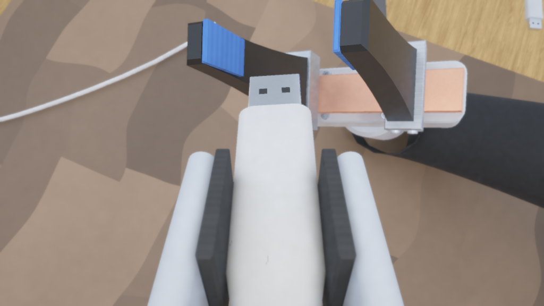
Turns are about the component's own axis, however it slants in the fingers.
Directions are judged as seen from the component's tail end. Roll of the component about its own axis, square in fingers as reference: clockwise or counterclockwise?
counterclockwise
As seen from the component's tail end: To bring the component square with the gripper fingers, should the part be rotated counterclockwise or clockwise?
clockwise
